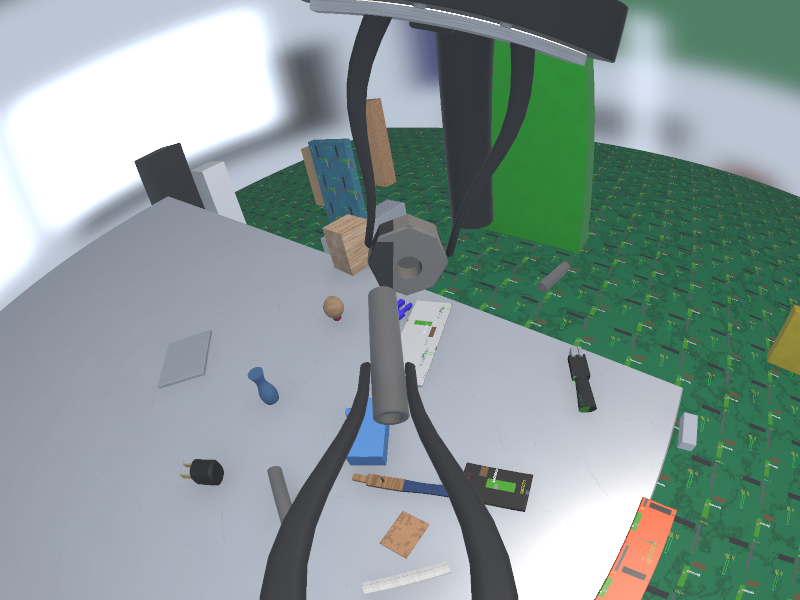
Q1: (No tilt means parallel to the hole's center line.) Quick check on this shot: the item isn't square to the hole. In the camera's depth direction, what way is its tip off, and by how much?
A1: Toward the camera, 12°
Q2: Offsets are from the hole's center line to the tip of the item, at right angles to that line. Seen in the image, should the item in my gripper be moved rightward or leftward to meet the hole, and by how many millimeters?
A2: Rightward, 14.1 mm
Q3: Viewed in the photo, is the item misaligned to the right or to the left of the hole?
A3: Left
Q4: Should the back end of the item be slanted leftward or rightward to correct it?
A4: It should be slanted leftward.
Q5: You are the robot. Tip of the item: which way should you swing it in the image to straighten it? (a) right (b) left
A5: a
